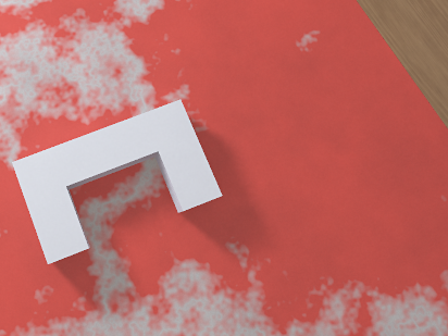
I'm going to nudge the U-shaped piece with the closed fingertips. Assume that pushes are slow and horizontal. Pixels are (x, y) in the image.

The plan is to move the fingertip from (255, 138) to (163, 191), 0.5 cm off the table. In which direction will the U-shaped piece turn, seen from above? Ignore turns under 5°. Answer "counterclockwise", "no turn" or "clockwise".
clockwise
